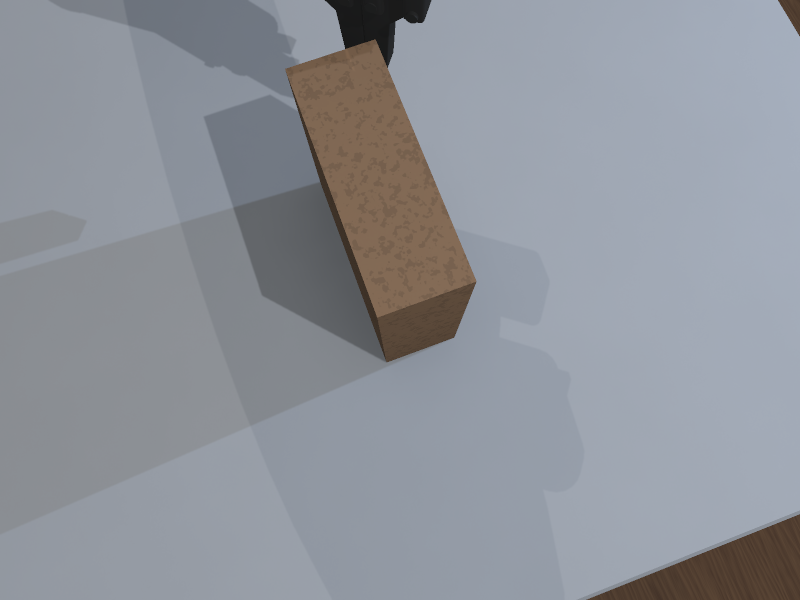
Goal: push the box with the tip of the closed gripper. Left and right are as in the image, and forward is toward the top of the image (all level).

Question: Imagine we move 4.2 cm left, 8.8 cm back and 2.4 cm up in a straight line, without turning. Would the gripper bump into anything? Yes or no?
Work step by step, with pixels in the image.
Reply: Path of the gripper's tip: (370, 55) to (243, 234)
Height above the table: 7.0 cm to 9.5 cm
After 0.6 cm, a finger hits the box at (375, 39).
Answer: Yes
